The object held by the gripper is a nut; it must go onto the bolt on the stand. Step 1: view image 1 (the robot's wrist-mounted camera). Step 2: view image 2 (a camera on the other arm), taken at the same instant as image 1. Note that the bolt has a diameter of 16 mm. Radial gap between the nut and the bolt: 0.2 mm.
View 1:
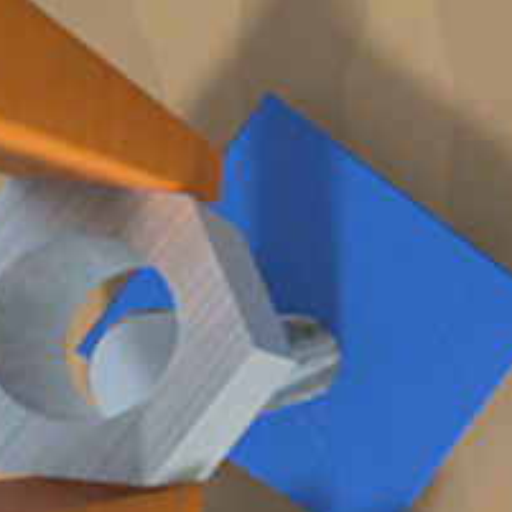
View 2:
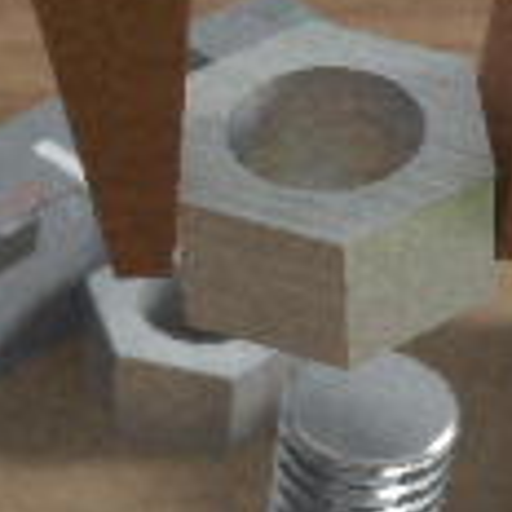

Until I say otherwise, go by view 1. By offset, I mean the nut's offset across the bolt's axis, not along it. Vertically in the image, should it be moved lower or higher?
Lower

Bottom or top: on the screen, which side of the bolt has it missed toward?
top

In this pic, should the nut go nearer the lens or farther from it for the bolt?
Farther

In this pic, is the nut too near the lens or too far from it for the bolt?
Too near

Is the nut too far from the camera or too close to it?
Too close to the camera, by 5.1 mm.

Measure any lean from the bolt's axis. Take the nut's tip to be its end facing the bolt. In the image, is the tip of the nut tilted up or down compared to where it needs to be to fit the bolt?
down
